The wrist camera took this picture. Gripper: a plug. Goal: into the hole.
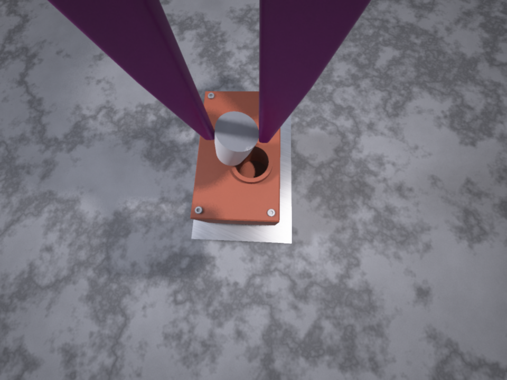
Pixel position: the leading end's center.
(230, 152)
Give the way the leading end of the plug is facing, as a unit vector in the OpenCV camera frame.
[-0.25, 0.24, 0.94]
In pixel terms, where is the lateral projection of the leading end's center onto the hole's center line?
(251, 159)
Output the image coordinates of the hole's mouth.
(251, 161)
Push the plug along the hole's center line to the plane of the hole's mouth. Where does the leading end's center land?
(231, 154)
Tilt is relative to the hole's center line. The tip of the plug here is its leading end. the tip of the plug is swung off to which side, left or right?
left
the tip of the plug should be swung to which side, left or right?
right
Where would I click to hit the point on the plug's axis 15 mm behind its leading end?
(234, 140)
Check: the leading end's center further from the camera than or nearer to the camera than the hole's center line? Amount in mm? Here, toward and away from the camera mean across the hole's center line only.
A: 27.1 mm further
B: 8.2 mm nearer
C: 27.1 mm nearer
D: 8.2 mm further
D
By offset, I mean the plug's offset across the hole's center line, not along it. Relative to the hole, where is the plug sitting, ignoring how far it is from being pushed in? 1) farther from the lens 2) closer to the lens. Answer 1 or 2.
1
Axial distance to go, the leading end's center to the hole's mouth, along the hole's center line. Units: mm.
4.1 mm
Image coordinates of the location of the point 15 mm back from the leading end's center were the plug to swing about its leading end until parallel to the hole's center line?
(226, 140)
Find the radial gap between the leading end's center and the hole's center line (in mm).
14.0
